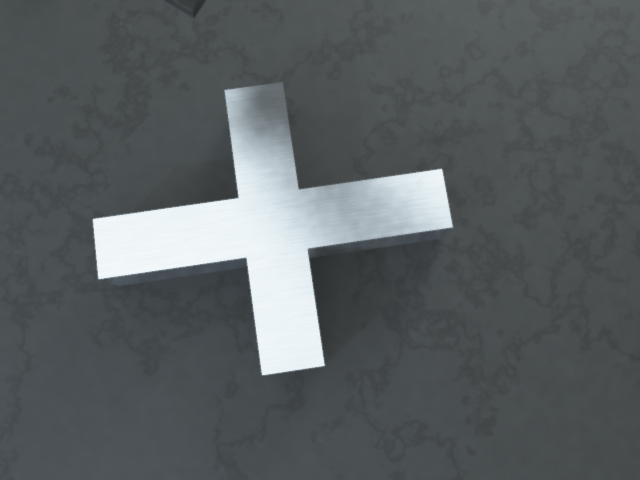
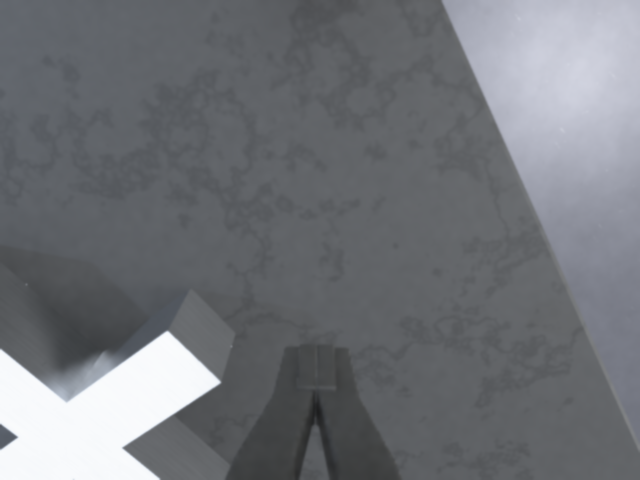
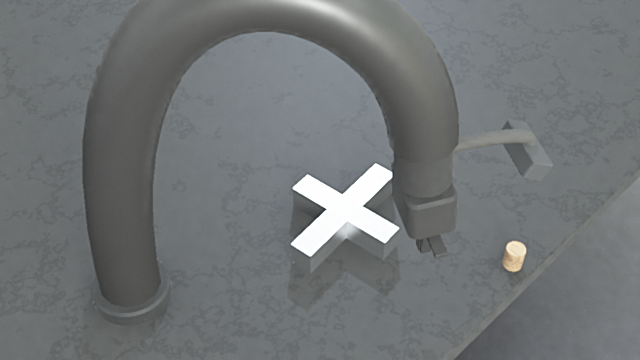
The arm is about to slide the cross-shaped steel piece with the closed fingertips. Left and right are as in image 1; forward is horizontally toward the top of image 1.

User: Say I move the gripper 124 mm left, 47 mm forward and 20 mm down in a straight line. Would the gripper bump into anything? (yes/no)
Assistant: no
